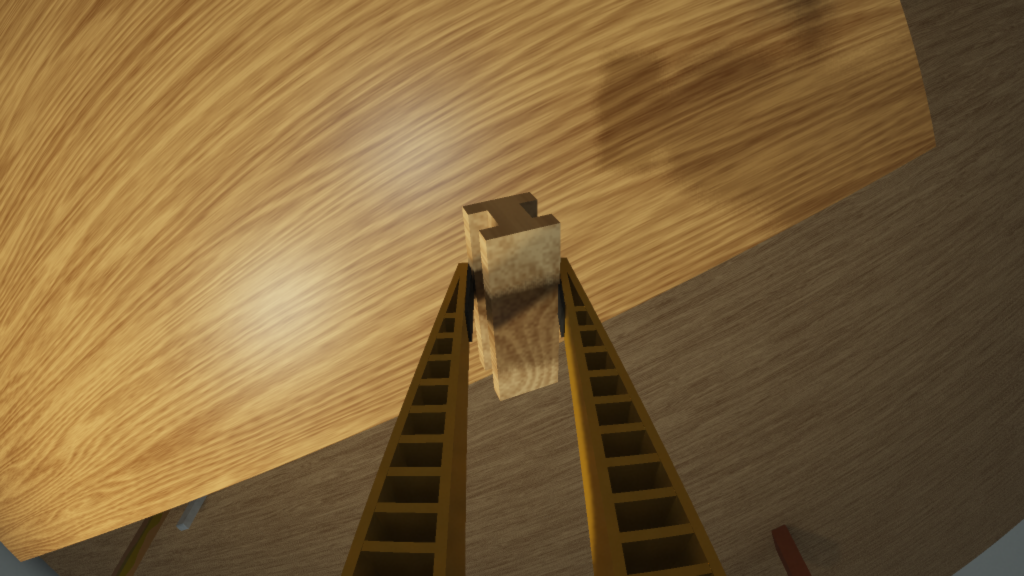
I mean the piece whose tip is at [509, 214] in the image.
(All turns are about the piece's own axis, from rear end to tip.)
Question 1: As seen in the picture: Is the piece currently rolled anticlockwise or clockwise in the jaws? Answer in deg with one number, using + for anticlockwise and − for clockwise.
+20
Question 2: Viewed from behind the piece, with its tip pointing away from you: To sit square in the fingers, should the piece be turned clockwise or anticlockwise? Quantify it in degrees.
anticlockwise, 20°
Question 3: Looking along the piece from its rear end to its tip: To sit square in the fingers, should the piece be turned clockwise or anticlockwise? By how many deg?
anticlockwise, 20°
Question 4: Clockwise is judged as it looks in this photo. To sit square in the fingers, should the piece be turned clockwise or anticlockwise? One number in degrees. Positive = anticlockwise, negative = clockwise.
-20
